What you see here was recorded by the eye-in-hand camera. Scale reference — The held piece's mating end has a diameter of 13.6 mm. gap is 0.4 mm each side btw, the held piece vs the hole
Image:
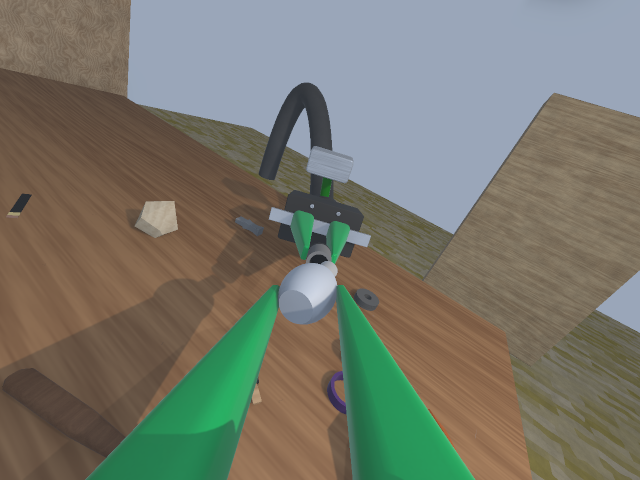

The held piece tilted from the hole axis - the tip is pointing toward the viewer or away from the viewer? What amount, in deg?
0°

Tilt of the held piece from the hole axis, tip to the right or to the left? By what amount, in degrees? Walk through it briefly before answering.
Tip at [328, 269]
50 mm back along its center line: [299, 302]
If it were straight, that would be at [330, 305]
The difference has a component of 31.6 px to the left
At about 1.85 px/mm, that's 31.6 / 1.85 = 17.1 mm
Its rear end leans asin(17.1 / 50) = 20° that way, so its tip points to the right
Answer: Right, 20°

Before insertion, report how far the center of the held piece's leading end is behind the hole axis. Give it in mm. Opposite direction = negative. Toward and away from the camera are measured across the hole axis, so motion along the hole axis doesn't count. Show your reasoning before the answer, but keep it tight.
Tip at [328, 269], hole at [318, 263]
Gap along the axis ≈ 14.7 mm
Pushed straight in, it lands at [328, 262]
Its miss has a component of 1.1 px toward the viewer
Scale that way ≈ 1.21 px/mm
Offset = 1.1 / 1.21 = 0.9 mm
Answer: -0.9

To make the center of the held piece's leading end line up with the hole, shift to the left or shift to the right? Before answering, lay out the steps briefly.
Tip at [328, 269], hole at [318, 263]
Gap along the axis ≈ 14.7 mm
Pushed straight in, it lands at [328, 262]
Its miss has a component of 9.6 px to the right
Scale that way ≈ 1.29 px/mm
Offset = 9.6 / 1.29 = 7.4 mm
Answer: Left
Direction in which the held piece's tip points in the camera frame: [0.35, -0.26, 0.90]
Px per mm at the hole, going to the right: 1.3
